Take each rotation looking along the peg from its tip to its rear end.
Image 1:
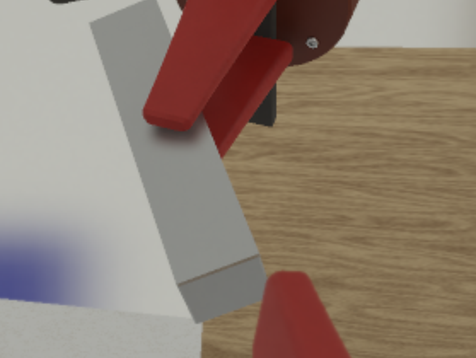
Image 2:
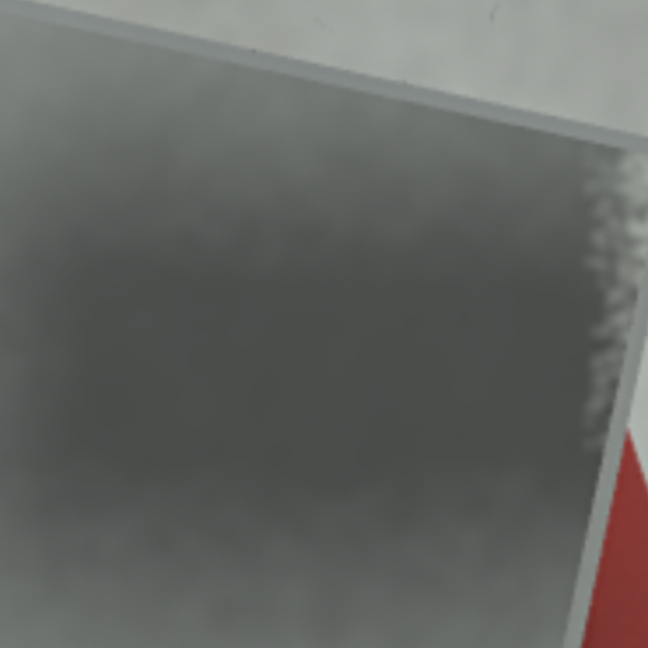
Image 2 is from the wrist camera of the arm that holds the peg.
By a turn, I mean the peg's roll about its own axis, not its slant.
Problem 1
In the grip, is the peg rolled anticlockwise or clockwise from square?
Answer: Anticlockwise

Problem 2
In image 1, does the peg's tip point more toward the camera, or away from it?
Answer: Toward
